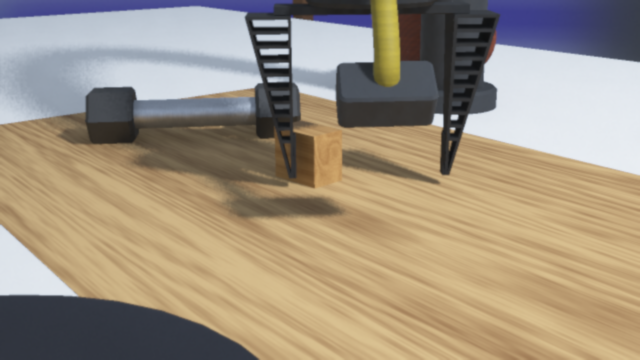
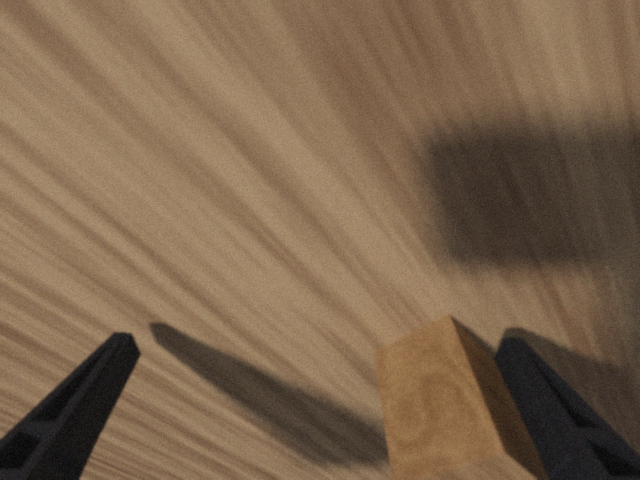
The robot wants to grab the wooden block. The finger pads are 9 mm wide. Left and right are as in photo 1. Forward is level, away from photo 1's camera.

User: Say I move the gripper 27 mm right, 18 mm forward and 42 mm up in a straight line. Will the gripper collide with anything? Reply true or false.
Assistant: true
